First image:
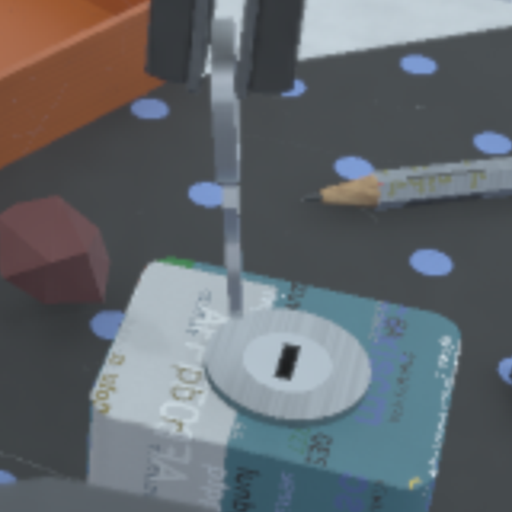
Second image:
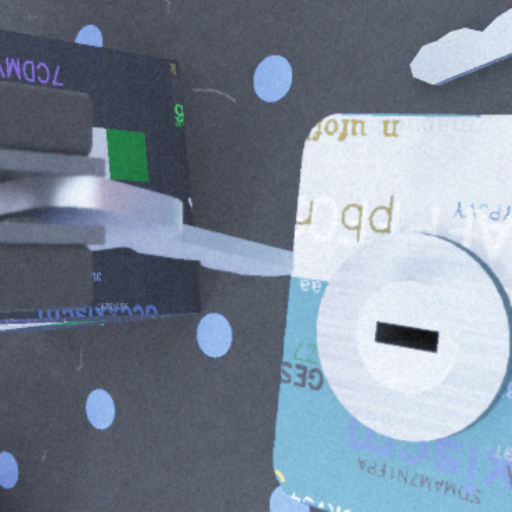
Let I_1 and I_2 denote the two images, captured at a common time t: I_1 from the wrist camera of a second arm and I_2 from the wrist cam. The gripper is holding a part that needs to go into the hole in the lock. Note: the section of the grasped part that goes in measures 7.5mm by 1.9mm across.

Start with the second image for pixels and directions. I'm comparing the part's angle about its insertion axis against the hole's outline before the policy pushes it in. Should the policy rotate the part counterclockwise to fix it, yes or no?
No.
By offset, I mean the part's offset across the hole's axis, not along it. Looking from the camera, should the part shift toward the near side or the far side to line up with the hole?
Near side
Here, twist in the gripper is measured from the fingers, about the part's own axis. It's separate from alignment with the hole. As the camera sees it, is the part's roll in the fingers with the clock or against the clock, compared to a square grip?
against the clock
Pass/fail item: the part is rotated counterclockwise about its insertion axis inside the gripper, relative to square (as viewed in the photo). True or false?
True
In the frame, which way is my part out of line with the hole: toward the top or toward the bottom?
top
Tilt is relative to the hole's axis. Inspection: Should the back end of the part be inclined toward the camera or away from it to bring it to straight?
The back end should be inclined 2° away from the camera.
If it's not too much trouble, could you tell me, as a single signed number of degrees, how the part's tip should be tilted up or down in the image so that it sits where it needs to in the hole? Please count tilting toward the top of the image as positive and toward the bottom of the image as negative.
+8°
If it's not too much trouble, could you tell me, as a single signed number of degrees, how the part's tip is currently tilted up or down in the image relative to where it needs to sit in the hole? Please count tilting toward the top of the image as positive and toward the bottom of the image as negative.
-8°
